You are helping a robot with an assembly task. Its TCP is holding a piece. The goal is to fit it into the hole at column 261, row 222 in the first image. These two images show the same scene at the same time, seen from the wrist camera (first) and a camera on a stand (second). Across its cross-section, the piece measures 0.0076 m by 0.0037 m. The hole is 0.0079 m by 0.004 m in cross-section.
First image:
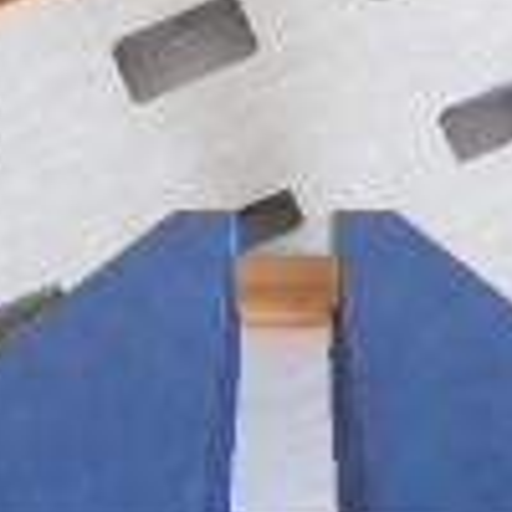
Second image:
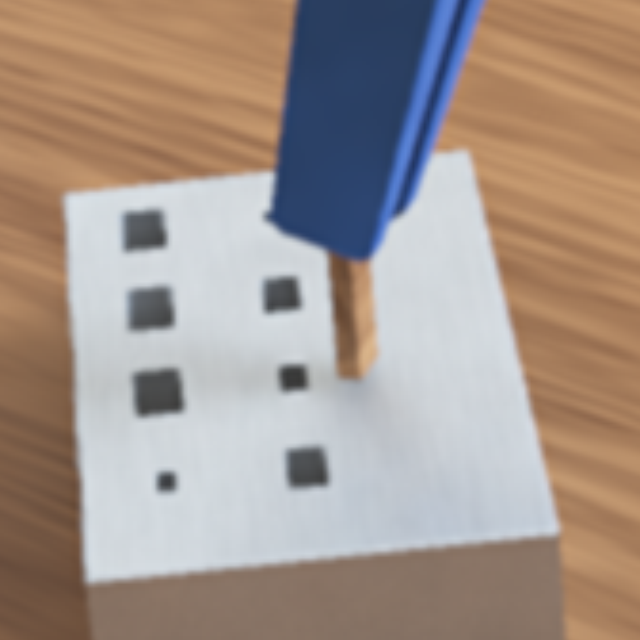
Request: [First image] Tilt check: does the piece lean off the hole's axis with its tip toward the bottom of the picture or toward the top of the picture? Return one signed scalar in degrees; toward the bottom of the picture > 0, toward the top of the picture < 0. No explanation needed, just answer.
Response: 0

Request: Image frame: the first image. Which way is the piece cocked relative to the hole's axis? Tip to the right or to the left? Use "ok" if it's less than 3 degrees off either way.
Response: ok

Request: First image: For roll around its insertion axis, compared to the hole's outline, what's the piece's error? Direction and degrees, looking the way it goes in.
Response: Clockwise 24°

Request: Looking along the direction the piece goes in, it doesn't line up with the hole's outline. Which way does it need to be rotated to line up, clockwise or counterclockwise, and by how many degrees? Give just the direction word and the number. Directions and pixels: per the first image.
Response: counterclockwise 24

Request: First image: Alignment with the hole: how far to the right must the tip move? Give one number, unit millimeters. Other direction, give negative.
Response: -2.4

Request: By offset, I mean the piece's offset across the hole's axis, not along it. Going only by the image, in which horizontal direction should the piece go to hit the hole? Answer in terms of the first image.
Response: Leftward

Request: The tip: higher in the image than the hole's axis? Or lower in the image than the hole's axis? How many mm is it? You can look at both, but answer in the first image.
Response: Lower, 8.6 mm

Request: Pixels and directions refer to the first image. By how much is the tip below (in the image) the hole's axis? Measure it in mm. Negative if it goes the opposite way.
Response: +8.6
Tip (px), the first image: (284, 312)
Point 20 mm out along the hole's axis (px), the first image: (258, 203)
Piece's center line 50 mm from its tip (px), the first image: (285, 282)
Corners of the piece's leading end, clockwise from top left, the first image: (245, 292), (324, 292), (324, 331), (244, 331)
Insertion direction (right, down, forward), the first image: [-0.04, 0.20, 0.98]
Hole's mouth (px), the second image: (293, 377)
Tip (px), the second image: (357, 367)
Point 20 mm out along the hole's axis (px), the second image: (281, 246)
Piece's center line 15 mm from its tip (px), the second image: (349, 268)
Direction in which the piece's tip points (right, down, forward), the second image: [0.12, 0.86, 0.50]
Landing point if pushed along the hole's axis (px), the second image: (358, 375)
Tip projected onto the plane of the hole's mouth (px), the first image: (284, 312)
